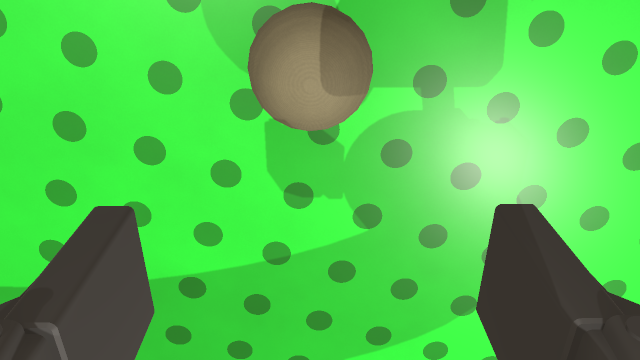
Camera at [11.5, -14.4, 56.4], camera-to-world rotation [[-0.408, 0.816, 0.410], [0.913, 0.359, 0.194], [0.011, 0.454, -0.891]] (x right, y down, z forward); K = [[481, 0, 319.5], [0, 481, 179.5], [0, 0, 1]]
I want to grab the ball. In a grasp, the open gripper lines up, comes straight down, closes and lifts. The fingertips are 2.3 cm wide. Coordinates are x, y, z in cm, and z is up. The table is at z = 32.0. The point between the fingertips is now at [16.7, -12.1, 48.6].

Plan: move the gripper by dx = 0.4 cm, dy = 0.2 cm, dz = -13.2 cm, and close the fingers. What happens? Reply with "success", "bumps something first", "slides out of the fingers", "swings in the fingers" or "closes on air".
success
